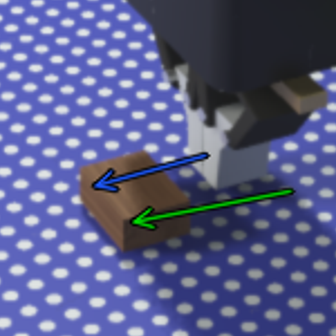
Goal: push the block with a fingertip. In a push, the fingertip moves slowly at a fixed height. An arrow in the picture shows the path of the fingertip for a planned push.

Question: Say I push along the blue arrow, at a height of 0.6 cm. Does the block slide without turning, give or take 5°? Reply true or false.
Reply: false
